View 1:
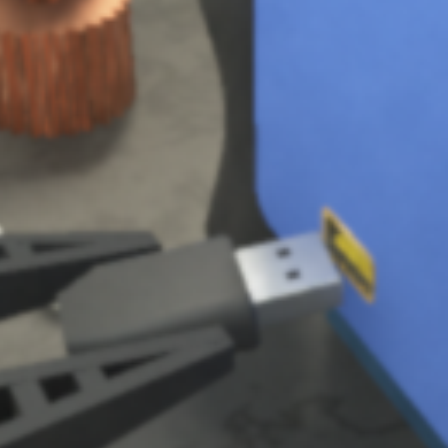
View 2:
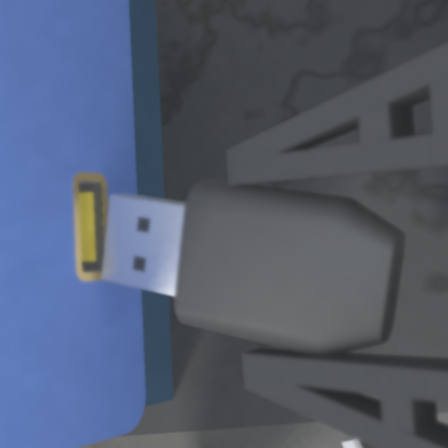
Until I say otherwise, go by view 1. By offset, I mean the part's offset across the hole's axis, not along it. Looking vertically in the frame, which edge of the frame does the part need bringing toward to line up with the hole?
The top edge
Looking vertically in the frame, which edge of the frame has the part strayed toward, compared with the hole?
The bottom edge
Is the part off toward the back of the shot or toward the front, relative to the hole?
Toward the back
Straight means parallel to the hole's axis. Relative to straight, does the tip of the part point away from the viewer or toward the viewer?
toward
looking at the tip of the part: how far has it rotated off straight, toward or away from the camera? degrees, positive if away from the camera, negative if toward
-14°
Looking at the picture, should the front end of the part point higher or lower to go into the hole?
higher
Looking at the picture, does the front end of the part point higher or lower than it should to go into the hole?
lower
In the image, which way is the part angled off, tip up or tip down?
Tip down
